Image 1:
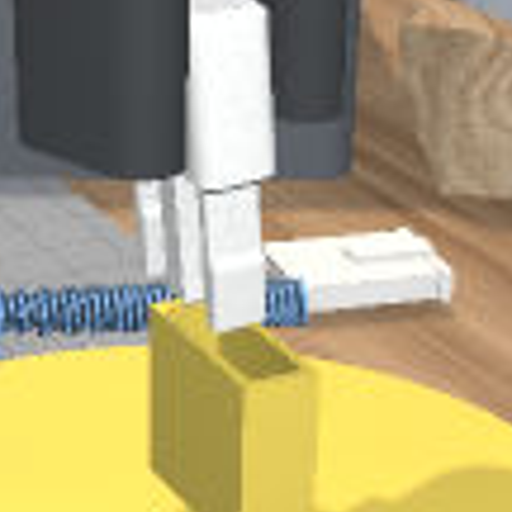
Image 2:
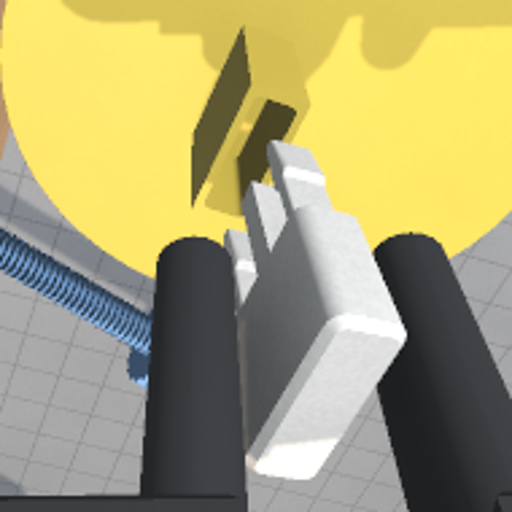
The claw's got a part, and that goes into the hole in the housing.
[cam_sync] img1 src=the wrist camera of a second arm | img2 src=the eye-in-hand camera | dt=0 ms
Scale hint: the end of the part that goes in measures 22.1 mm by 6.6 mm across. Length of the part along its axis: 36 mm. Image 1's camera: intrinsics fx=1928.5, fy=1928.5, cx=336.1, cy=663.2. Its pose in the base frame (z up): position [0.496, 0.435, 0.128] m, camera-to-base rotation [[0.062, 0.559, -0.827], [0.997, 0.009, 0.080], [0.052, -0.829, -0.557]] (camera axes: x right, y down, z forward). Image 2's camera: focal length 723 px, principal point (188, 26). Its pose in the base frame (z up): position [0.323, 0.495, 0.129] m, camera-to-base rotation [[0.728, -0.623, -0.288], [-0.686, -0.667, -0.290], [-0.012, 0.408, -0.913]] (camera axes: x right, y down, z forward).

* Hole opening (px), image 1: (233, 337)
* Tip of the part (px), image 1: (202, 294)
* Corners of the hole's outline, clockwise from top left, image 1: (165, 306), (217, 297), (304, 370), (249, 381)
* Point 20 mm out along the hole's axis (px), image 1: (237, 174)
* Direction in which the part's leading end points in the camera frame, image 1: [0.04, 0.80, 0.60]
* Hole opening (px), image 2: (249, 159)
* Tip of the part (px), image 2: (265, 195)
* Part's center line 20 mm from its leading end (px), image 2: (292, 295)
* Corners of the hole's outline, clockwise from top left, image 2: (256, 94), (299, 109), (242, 219), (202, 206)
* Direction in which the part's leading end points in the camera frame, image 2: [-0.08, -0.44, 0.89]
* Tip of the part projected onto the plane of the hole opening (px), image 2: (262, 174)
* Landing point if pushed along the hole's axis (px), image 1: (201, 335)
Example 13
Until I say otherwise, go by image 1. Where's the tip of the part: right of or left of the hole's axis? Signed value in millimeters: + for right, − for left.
-3.7
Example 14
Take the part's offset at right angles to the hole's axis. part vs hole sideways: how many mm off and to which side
3.7 mm, left
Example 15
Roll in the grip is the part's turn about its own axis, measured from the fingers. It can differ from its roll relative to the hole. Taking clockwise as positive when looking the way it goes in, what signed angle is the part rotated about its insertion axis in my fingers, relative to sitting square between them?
22°
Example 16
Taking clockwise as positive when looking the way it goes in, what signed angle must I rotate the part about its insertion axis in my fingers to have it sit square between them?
-22°
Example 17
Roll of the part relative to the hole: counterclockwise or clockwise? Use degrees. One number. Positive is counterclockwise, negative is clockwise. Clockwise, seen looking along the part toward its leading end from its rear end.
+1
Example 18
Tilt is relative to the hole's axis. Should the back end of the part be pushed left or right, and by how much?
Right, 5°
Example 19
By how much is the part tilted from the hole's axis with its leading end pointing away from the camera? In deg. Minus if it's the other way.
+3
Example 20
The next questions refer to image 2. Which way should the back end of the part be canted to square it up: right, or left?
It should be canted left.
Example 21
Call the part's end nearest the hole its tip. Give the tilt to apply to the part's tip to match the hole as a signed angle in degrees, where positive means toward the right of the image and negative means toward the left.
+5°
